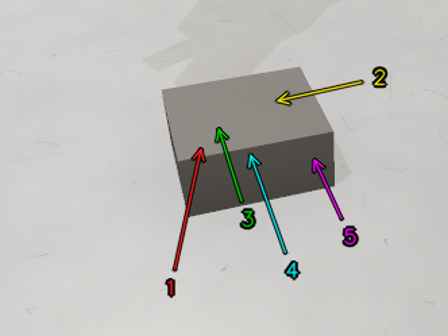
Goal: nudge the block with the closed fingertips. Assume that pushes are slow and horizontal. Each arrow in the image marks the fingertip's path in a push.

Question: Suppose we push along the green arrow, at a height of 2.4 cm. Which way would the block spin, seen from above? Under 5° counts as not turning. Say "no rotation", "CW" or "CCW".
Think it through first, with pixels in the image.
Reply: The push goes from [241, 201] to [218, 129].
In the image, it goes mostly up.
The center of mass is at [247, 137]. Projected to the push's height, it's at [245, 122].
The push's line passes left of the center of mass.
Pushing up, left of the center of mass, turns it clockwise.
Answer: CW
